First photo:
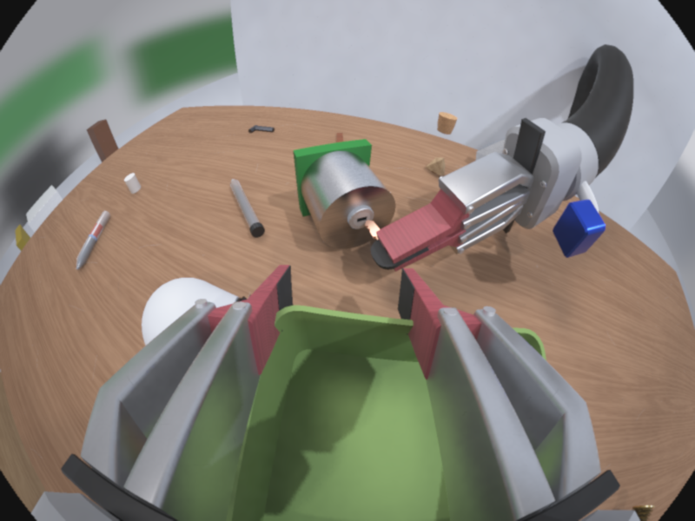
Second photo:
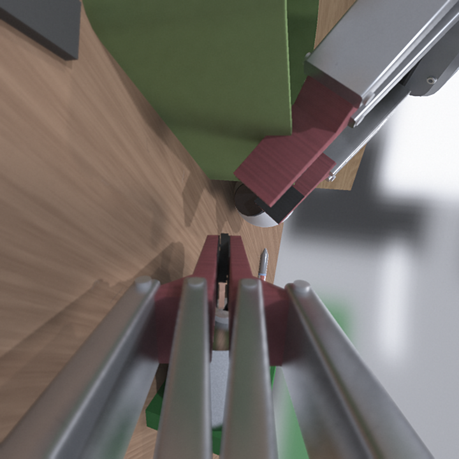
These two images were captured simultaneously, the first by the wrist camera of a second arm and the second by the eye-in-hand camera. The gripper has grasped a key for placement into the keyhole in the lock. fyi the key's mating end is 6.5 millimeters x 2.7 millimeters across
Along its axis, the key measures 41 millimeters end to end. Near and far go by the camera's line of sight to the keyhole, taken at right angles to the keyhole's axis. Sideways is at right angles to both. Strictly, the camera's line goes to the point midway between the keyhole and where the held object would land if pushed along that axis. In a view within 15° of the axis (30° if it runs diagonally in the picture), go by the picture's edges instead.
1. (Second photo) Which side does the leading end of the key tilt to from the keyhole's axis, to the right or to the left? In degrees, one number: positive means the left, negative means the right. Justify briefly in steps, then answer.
Leading end at (221, 307)
30 mm back along its center line: (223, 256)
If it were straight, that would be at (222, 254)
The difference has a component of 1.0 px to the right
At about 2.06 px/mm, that's 1.0 / 2.06 = 0.5 mm
Its tail end leans asin(0.5 / 30) = 1° that way, so its leading end points to the left
=> +1

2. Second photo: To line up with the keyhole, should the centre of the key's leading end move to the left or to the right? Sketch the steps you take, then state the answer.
Leading end at (221, 307), keyhole at (227, 307)
Gap along the axis ≈ 1.5 mm
Pushed straight in, it lands at (221, 310)
Its miss has a component of 6.3 px to the left
Scale that way ≈ 1.89 px/mm
Offset = 6.3 / 1.89 = 3.3 mm
=> right

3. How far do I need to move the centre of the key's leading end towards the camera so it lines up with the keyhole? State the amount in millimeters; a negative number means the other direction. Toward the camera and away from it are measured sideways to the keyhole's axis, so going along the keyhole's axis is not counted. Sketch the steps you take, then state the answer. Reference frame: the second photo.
The second photo: leading end at (221, 307), keyhole at (227, 307)
The first photo: leading end at (367, 221), keyhole at (361, 219)
Let g be the gap along the axis, d the offset away from the second photo's camera, and s the offset to the right in the second photo
s ≈ -3.3 mm
In the second photo it looks -0.3 mm out along the axis: 0.83 g + 0.56 d + 0.01 s = -0.3
In the first photo it looks 2.1 mm across the axis (right is positive): -0.99 d + 0.15 s = 2.1
Solving: g = 1.4 mm, d = -2.6 mm
=> -2.6

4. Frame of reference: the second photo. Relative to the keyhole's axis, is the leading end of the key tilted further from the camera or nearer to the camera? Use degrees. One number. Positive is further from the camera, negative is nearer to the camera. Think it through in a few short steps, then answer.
Leading end at (221, 307)
30 mm back along its center line: (223, 256)
If it were straight, that would be at (222, 254)
The difference has a component of 1.8 px nearer to the camera
At about 0.82 px/mm, that's 1.8 / 0.82 = 2.2 mm
Its tail end leans asin(2.2 / 30) = 4° that way, so its leading end points further from the camera
=> +4
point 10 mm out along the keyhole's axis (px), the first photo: (368, 229)
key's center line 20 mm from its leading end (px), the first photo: (382, 241)
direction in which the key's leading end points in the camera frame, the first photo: [-0.43, -0.71, 0.56]
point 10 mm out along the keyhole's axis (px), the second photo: (228, 290)
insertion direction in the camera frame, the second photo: [-0.03, 0.95, 0.30]
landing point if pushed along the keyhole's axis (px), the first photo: (366, 220)

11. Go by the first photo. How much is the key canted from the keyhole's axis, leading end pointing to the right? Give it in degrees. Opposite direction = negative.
-4

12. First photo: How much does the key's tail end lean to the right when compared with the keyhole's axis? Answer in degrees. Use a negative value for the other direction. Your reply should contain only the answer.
+4
